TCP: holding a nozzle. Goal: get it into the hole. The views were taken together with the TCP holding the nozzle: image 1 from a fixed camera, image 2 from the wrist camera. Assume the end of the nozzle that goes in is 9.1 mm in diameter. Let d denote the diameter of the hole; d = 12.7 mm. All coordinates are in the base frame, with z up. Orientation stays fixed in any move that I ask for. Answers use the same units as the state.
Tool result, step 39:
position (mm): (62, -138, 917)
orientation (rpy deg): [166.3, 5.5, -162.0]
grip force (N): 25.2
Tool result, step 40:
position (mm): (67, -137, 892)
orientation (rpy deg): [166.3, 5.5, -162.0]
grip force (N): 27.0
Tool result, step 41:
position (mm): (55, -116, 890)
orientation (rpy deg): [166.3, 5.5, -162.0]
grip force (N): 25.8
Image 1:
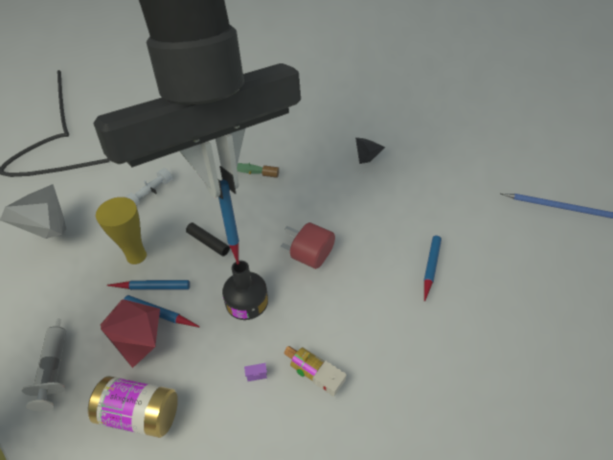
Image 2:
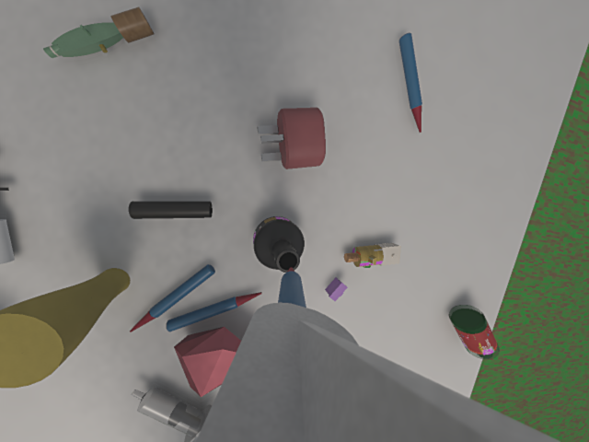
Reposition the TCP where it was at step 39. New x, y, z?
(62, -138, 917)
